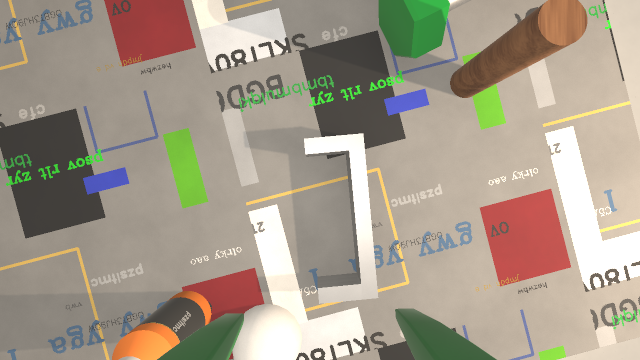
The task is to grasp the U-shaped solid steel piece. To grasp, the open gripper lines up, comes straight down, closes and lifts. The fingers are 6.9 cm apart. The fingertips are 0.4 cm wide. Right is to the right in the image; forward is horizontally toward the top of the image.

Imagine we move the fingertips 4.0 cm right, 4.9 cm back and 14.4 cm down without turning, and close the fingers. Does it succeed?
No.

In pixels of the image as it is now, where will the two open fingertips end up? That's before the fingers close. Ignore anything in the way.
(323, 291) and (393, 289)

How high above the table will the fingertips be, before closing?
1.3 cm

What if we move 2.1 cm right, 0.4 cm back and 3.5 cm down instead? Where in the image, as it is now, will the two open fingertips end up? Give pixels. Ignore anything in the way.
(296, 293) and (413, 289)

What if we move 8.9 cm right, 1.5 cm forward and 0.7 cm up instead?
(446, 289) and (603, 285)
